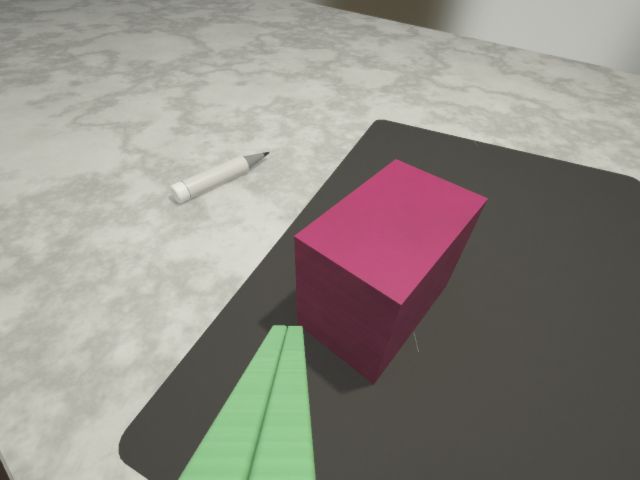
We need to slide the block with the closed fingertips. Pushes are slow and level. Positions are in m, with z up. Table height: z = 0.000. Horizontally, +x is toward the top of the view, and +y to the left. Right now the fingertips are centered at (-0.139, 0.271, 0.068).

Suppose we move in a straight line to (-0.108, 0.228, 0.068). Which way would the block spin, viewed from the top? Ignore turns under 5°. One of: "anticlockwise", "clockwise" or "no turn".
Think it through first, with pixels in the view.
The push goes from (287, 340) to (377, 284).
In the view, it goes mostly right.
The center of mass is at (385, 266). Projected to the push's height, it's at (392, 236).
The push's line passes below the center of mass.
Pushing right, below the center of mass, turns it counterclockwise.
Answer: anticlockwise
